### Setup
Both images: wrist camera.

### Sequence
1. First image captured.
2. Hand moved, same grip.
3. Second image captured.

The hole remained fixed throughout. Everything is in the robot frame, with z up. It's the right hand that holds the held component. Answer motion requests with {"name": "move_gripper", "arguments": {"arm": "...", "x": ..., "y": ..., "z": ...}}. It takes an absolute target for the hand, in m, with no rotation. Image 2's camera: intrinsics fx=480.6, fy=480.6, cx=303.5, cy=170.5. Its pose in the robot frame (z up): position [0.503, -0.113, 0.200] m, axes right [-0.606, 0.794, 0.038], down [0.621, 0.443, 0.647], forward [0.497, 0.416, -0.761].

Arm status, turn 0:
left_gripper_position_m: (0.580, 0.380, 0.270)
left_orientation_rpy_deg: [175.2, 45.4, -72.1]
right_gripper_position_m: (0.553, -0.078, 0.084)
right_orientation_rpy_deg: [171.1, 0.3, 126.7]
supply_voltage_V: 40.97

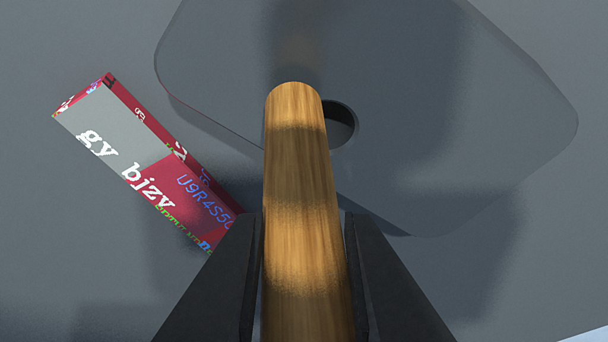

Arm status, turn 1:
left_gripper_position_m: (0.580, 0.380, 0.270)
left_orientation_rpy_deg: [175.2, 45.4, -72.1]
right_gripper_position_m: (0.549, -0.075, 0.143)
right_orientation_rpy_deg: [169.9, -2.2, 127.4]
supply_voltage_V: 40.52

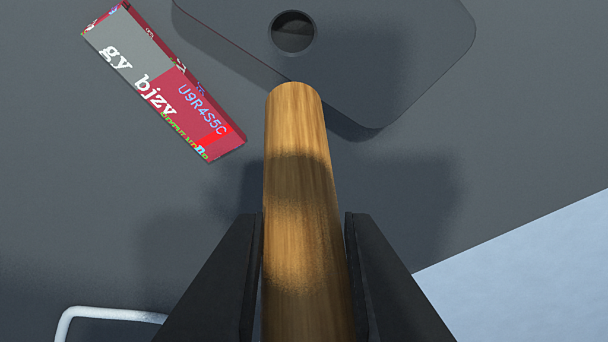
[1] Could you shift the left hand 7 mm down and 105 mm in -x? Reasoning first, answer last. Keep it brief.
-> Now at (0.580, 0.380, 0.270)
Move by (-0.105, 0.000, -0.007)
x: 0.580 - 0.105 = 0.475
y: 0.380 + 0.000 = 0.380
z: 0.270 - 0.007 = 0.263
So: {"name": "move_gripper", "arguments": {"arm": "left", "x": 0.475, "y": 0.380, "z": 0.263}}
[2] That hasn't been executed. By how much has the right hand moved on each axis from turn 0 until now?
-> (-0.004, 0.003, 0.059)
